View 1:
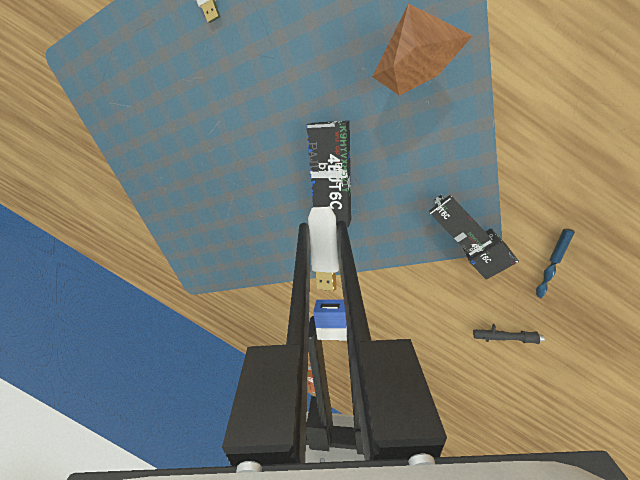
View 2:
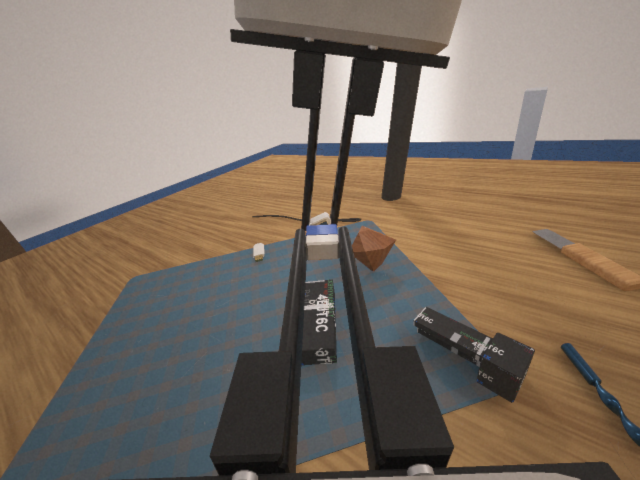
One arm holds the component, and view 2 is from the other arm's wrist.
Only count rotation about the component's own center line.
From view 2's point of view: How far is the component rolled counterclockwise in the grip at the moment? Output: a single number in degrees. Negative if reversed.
+31
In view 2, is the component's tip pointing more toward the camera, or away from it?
toward
